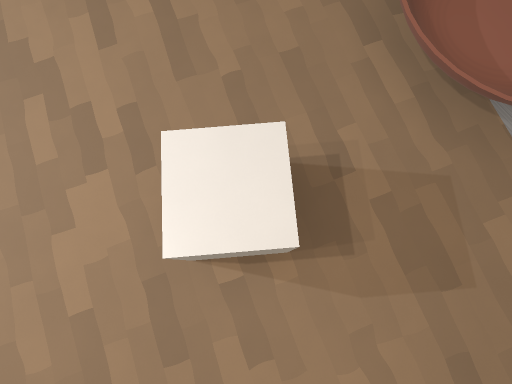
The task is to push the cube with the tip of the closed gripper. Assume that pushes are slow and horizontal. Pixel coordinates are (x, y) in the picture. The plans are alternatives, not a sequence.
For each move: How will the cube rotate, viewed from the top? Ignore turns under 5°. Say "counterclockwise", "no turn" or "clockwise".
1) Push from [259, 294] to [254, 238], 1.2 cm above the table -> counterclockwise
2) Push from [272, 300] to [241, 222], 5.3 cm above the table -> no turn
